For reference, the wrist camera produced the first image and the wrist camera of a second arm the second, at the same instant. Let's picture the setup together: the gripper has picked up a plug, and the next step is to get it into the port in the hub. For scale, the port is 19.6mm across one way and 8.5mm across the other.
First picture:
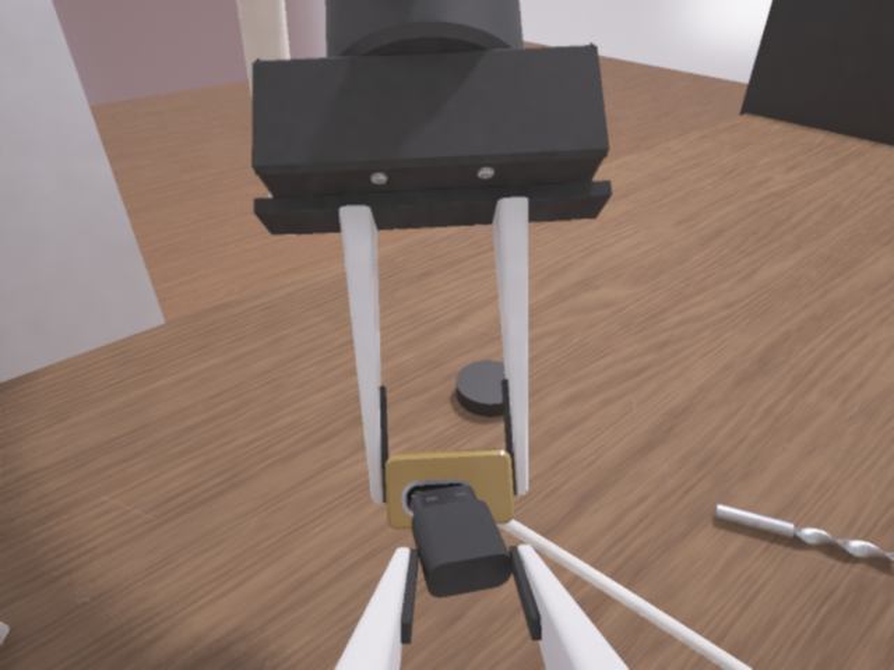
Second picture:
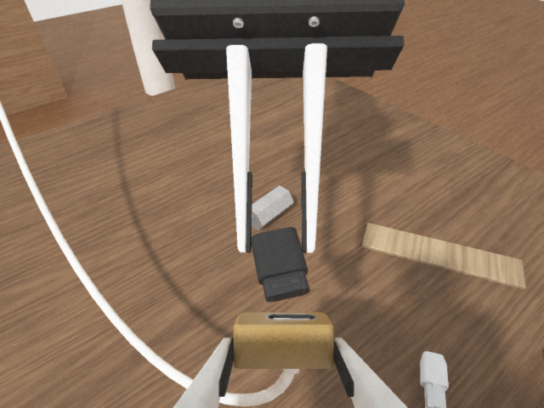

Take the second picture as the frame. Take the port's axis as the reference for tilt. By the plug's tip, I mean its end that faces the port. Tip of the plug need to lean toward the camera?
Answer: No
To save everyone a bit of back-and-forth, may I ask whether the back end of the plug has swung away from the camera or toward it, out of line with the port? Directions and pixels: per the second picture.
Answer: Away
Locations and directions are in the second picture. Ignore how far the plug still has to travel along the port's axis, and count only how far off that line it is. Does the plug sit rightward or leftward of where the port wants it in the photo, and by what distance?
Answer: Leftward, 1.5 mm
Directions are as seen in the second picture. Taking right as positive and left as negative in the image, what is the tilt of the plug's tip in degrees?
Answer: 13°
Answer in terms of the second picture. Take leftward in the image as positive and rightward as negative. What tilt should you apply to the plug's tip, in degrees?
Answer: 13°
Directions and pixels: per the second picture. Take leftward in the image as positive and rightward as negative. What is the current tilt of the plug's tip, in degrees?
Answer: -13°
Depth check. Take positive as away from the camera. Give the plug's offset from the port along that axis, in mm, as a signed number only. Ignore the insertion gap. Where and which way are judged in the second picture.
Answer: -1.2
